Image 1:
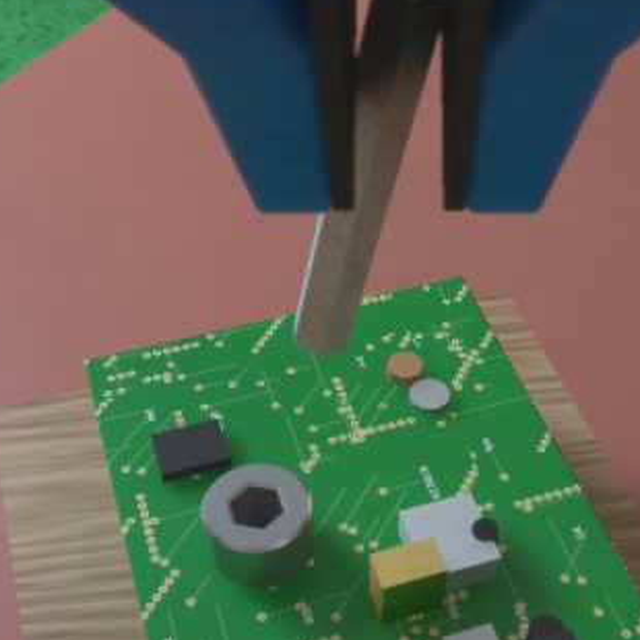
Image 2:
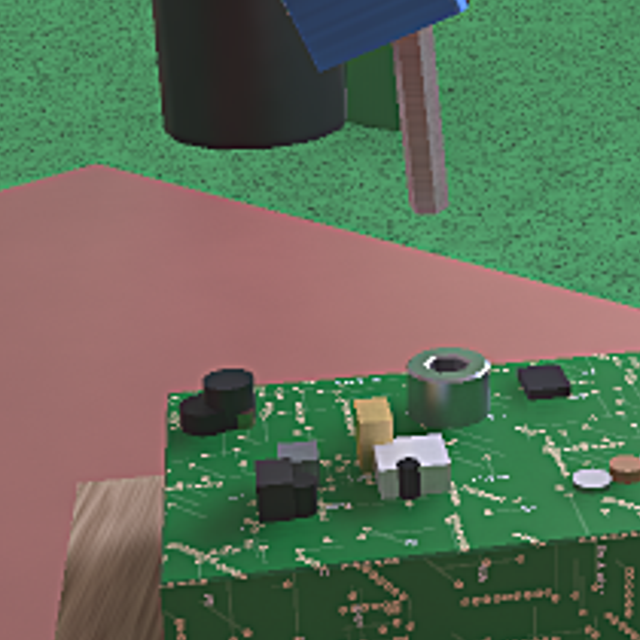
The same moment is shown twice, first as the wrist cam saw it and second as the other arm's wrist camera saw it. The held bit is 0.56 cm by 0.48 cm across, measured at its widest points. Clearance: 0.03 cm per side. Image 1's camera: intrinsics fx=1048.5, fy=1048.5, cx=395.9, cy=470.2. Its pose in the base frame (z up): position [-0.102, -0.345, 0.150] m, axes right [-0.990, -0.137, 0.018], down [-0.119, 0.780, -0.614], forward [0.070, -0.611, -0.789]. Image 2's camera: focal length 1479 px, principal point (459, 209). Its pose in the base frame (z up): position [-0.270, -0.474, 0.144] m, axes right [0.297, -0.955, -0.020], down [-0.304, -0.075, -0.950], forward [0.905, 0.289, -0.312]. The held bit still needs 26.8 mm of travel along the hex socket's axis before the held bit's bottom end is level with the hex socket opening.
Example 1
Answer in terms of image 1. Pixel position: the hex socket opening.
(256, 504)

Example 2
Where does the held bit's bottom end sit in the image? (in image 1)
(319, 337)

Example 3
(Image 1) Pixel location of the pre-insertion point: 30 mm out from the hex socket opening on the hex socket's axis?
(227, 307)

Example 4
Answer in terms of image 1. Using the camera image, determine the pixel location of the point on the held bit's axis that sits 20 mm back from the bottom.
(366, 160)

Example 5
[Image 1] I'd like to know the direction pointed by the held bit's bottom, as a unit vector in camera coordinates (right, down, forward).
[-0.24, 0.58, 0.78]

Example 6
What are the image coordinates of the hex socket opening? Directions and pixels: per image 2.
(447, 363)

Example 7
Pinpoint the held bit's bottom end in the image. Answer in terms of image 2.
(429, 207)

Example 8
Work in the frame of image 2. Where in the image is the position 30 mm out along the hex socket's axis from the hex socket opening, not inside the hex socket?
(442, 168)

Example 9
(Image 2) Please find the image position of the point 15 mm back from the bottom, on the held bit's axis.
(419, 110)

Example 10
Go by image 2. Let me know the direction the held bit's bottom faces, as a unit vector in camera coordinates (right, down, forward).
[0.08, 0.86, 0.51]

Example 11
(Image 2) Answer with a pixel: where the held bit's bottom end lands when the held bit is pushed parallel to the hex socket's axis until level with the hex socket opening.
(434, 386)

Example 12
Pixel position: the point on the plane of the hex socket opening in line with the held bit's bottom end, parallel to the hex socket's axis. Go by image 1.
(329, 509)

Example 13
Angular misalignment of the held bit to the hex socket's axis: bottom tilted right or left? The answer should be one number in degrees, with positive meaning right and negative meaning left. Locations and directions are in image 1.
-12

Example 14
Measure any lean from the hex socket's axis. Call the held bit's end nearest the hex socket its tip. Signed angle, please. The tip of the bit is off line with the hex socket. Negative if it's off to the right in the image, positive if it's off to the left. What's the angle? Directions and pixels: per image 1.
12°

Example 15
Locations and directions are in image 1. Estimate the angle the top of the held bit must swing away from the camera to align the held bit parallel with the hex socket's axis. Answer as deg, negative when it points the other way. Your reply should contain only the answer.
3

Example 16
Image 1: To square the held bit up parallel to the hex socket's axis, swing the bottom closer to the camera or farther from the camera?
Closer

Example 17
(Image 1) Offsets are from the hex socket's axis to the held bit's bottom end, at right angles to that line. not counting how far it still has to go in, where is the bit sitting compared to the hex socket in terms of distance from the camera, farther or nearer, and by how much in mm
nearer, 2 mm

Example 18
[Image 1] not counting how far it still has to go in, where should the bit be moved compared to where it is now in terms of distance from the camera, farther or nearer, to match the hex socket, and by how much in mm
farther, 2 mm

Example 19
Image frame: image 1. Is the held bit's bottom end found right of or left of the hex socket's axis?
Right

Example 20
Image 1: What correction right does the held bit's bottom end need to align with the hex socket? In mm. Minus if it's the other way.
-8

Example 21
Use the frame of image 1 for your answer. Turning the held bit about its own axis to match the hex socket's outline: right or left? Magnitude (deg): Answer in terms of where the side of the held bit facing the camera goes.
19° right

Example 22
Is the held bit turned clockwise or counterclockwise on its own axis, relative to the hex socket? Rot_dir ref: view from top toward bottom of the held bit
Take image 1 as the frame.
Clockwise

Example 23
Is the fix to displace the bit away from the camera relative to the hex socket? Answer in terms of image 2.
Yes

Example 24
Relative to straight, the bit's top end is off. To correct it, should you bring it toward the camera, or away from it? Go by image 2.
away

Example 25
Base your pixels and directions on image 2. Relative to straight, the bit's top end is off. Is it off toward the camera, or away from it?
toward
